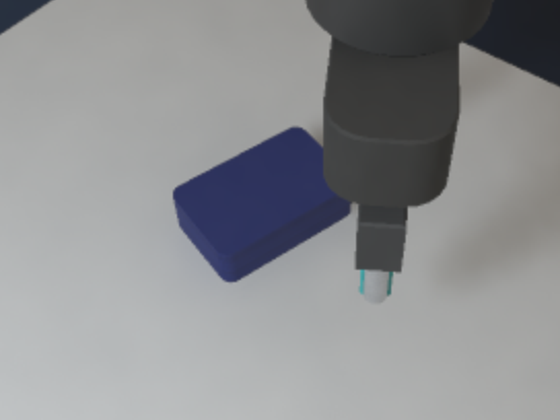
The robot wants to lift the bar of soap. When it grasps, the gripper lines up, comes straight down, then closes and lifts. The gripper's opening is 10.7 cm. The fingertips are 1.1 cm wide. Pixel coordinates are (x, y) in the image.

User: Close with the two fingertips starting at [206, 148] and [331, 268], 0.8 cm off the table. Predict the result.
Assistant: It's held firmly, and lifts cleanly.
